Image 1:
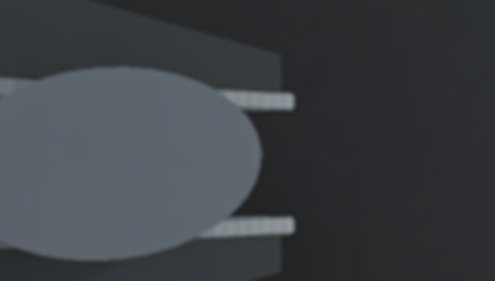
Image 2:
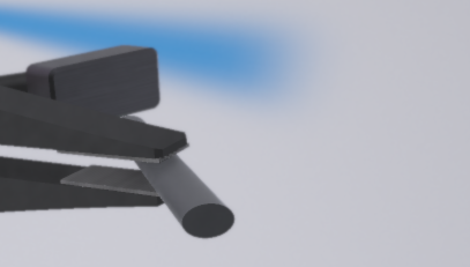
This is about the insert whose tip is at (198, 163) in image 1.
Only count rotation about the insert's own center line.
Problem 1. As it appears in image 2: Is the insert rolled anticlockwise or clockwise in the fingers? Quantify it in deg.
6° clockwise
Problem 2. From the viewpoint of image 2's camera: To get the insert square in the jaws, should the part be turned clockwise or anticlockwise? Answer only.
Anticlockwise
